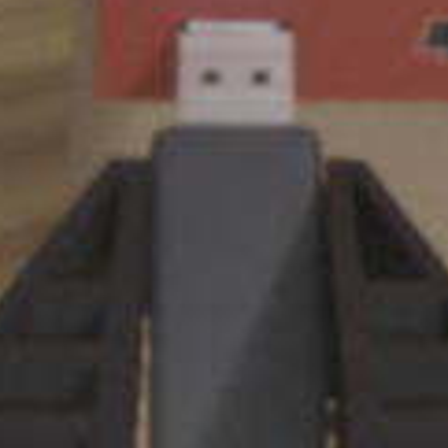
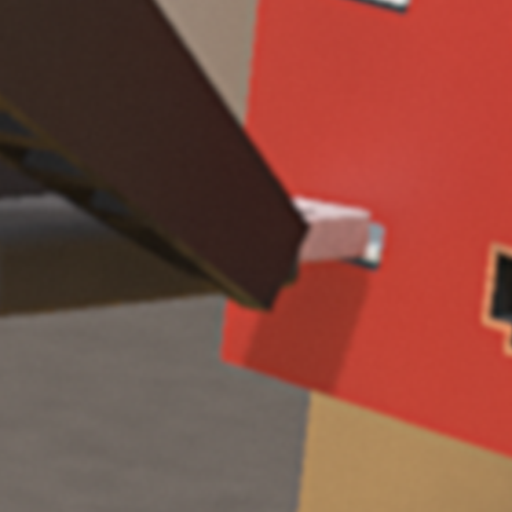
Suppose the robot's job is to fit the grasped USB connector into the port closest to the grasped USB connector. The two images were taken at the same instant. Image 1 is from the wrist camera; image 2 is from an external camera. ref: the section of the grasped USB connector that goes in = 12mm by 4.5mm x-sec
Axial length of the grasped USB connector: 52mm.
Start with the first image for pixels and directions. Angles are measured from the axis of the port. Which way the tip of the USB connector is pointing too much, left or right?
It points too much to the right.
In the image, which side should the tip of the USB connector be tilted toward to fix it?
Left
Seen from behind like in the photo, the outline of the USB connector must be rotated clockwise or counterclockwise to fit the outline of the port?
clockwise
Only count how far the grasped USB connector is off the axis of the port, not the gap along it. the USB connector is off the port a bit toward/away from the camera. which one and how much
toward, 1 mm
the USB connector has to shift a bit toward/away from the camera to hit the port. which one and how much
away, 1 mm
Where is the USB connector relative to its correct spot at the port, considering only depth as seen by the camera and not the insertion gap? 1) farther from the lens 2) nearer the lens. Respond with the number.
2
